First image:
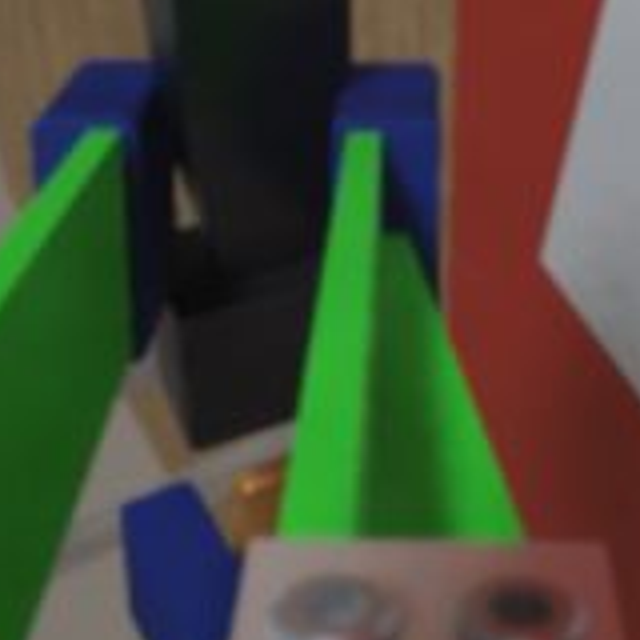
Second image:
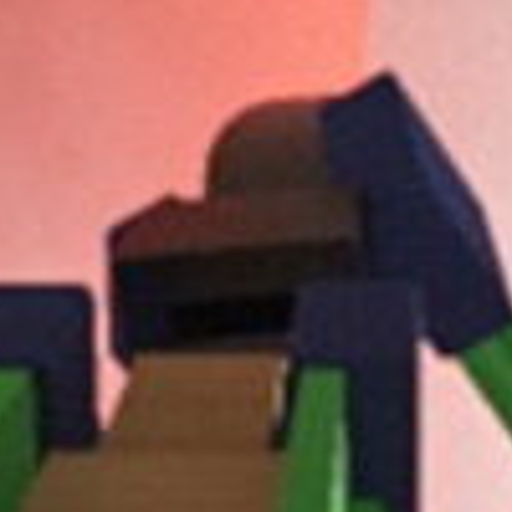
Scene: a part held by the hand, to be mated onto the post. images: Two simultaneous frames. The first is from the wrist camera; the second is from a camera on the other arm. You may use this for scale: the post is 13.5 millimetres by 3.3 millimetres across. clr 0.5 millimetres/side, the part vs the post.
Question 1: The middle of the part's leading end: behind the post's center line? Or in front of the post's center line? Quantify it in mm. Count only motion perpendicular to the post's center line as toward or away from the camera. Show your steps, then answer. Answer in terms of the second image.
The second image: leading end at (241, 317), post at (211, 370)
The first image: leading end at (270, 382), post at (285, 461)
Let g be the gap along the axis, d the offset away from the second image's camera, and s the offset to the right in the second image
s ≈ 1.2 mm
In the second image it looks 5.9 mm out along the axis: 0.31 g - 0.95 d + 0.01 s = 5.9
In the first image it looks 9.3 mm out along the axis: 0.64 g - 0.55 d - 0.53 s = 9.3
Solving: g = 14.2 mm, d = -1.6 mm
So: In front, 1.6 mm

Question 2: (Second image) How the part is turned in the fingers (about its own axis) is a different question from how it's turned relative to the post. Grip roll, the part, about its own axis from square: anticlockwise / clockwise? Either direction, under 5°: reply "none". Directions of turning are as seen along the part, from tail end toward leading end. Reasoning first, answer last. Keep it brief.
Across its leading end, its midline runs from (118, 327) to (365, 306)
Square in the fingers, that would run from (136, 375) to (348, 257)
So it's rolled about 25° anticlockwise
So: Anticlockwise

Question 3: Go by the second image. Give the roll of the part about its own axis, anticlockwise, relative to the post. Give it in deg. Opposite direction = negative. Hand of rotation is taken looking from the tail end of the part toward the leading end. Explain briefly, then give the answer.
Across its leading end, its midline runs from (118, 327) to (365, 306)
Matched to the post, that would run from (117, 315) to (366, 318)
So it's rolled about 6° clockwise
So: -6

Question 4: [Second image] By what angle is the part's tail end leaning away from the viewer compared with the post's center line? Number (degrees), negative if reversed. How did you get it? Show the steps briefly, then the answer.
Leading end at (241, 317)
50 mm back along its center line: (287, 192)
If it were straight, that would be at (273, 203)
The difference has a component of 15.0 px toward the viewer
At about 8.04 px/mm, that's 15.0 / 8.04 = 1.9 mm
Its tail end leans asin(1.9 / 50) = 2° that way, so its leading end points away from the viewer
So: -2

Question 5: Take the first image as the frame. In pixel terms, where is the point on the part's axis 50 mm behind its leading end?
(247, 42)

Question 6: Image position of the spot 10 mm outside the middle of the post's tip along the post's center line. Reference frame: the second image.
(221, 339)

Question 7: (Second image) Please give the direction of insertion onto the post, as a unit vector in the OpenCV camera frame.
[0.00, 0.27, -0.96]

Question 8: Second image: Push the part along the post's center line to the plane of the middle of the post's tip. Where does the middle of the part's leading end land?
(229, 359)

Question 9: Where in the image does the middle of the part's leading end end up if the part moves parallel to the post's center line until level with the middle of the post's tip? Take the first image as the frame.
(270, 459)
